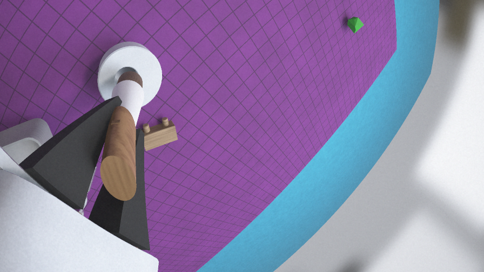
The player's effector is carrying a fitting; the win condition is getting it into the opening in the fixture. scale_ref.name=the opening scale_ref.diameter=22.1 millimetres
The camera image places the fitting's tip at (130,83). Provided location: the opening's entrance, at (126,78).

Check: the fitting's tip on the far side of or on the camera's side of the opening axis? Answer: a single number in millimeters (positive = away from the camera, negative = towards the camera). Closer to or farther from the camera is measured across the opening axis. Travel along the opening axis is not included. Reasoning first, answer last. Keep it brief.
Tip at (130,83), opening at (126,78)
Gap along the axis ≈ 13.5 mm
Pushed straight in, it lands at (128,78)
Its miss has a component of 0.2 px away from the camera
Scale that way ≈ 1.04 px/mm
Offset = 0.2 / 1.04 = 0.2 mm
Answer: 0.2
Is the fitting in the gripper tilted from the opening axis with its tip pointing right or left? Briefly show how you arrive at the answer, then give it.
Tip at (130,83)
50 mm back along its center line: (125,110)
If it were straight, that would be at (139,106)
The difference has a component of 14.5 px left
At about 1.52 px/mm, that's 14.5 / 1.52 = 9.5 mm
Its rear end leans asin(9.5 / 50) = 11° that way, so its tip points right
Answer: right
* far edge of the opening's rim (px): (130,89)
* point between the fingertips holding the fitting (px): (126,116)
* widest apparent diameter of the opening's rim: 24 px
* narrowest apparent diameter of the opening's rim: 23 px
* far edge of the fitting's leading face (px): (133,93)
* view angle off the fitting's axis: 21 degrees
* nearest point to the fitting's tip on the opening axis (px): (128,83)
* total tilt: 11 degrees
